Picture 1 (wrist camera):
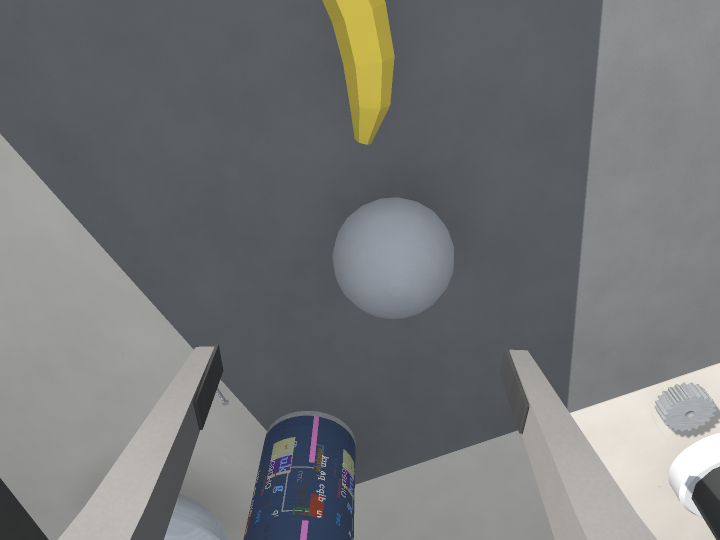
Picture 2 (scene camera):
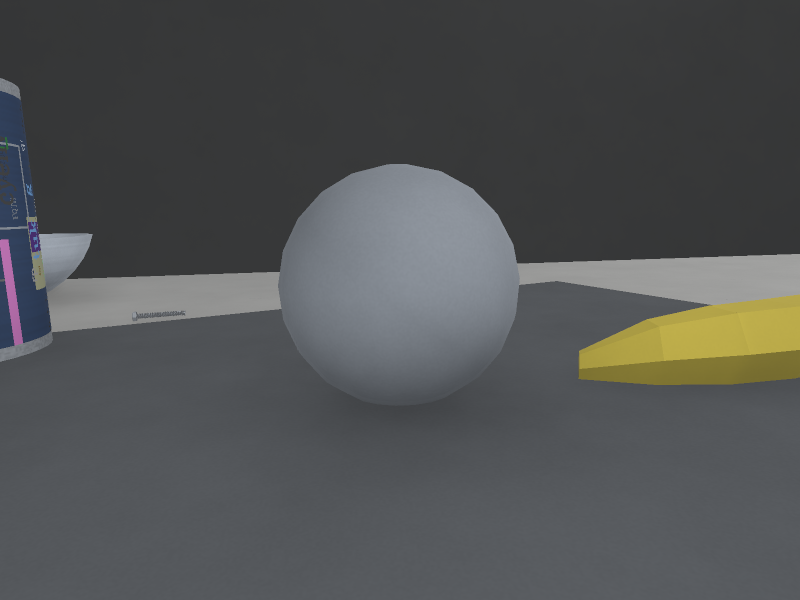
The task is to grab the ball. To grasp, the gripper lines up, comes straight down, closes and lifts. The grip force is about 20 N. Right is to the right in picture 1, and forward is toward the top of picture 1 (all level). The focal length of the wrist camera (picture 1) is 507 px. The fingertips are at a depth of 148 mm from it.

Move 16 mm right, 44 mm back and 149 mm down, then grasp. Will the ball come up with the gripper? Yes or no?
Yes

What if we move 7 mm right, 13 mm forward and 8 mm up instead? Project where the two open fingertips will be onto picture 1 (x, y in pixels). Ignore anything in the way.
(232, 340) and (540, 343)

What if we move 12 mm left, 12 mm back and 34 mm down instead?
(216, 322) and (442, 324)

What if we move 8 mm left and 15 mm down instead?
(208, 325) and (465, 327)

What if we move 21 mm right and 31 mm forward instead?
(283, 265) and (599, 268)

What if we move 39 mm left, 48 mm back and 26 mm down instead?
(155, 407) and (368, 409)

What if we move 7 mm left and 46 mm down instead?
(233, 275) and (454, 277)

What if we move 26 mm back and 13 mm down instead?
(241, 392) and (482, 395)

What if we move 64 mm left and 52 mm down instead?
(88, 266) and (303, 268)
